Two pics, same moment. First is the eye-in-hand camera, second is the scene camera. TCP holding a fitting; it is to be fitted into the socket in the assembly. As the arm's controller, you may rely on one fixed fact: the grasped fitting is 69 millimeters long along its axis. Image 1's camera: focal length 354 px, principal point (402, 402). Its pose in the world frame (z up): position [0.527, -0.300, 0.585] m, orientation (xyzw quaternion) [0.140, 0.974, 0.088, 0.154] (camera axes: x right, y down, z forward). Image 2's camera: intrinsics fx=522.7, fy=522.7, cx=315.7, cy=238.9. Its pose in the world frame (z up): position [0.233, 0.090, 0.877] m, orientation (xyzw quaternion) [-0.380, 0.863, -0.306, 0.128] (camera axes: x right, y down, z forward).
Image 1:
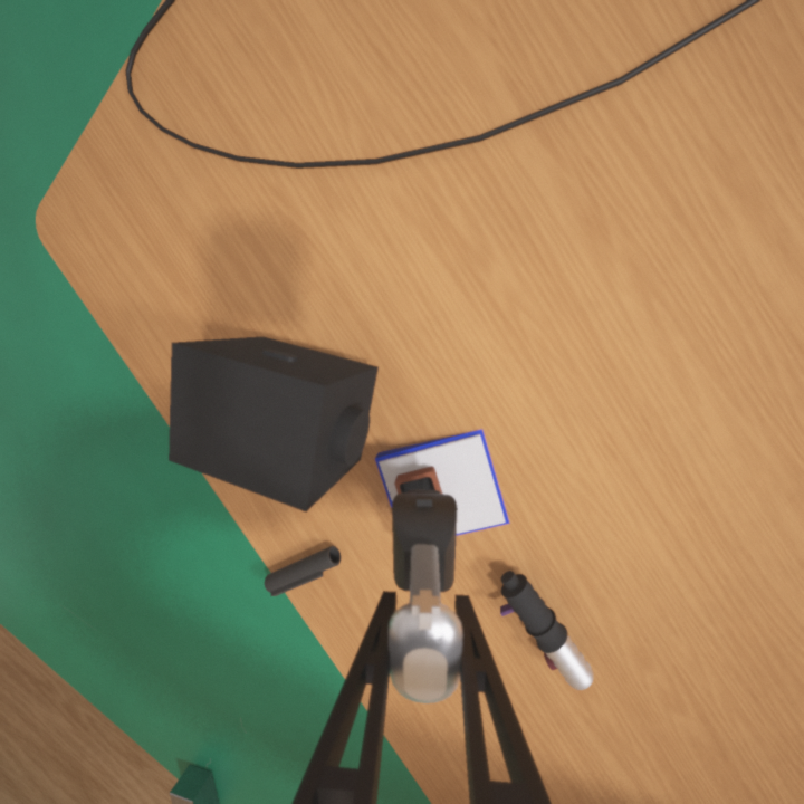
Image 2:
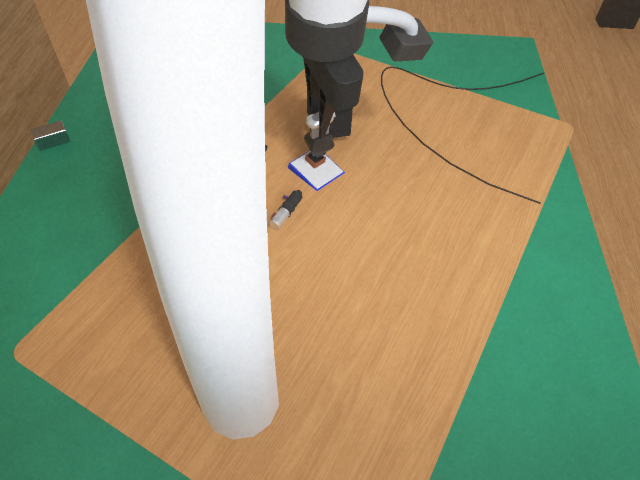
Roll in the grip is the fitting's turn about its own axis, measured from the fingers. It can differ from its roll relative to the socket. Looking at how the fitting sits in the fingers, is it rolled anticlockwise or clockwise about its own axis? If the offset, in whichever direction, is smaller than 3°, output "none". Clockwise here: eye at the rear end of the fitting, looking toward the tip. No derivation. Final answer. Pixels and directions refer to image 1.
none

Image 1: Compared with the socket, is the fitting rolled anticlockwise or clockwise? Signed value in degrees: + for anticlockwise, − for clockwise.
-18

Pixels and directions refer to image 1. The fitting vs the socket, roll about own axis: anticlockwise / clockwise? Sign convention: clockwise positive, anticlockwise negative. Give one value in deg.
18

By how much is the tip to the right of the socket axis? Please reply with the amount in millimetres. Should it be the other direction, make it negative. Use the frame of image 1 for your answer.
2.1

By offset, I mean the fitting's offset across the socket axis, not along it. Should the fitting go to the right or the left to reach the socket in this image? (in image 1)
The left

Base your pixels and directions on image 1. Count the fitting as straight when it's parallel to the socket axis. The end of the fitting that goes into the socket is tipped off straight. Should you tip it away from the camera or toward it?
away

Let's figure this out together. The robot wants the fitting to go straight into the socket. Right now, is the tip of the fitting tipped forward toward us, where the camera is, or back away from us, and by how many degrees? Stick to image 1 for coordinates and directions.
Forward toward us, 9 degrees.

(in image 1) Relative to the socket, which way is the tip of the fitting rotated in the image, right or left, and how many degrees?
Left, 4 degrees

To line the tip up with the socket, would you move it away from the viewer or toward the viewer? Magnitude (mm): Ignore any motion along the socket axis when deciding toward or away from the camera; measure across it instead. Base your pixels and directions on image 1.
away, 2.0 mm

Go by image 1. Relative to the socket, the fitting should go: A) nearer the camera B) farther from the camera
B
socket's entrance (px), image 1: (419, 495)
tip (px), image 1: (423, 501)
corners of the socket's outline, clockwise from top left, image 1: (399, 484), (430, 476), (439, 506), (409, 513)
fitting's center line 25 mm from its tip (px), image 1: (424, 543)
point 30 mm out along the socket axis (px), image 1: (414, 530)
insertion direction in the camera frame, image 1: [0.11, -0.17, 0.98]
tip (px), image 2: (318, 152)
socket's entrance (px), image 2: (315, 156)
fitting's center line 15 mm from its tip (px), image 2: (319, 145)
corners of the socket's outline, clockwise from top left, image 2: (307, 155), (316, 150), (324, 157), (315, 163)
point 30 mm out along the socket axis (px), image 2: (319, 140)
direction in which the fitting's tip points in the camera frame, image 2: [-0.01, 0.42, 0.91]
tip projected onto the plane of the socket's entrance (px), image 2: (317, 157)
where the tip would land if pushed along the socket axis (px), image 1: (424, 492)

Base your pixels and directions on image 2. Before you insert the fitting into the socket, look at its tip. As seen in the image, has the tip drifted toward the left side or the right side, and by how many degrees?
The right side, 6 degrees

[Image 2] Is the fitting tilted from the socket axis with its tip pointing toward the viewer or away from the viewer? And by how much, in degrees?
away, 8°

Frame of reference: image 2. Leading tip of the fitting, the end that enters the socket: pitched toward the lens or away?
Away
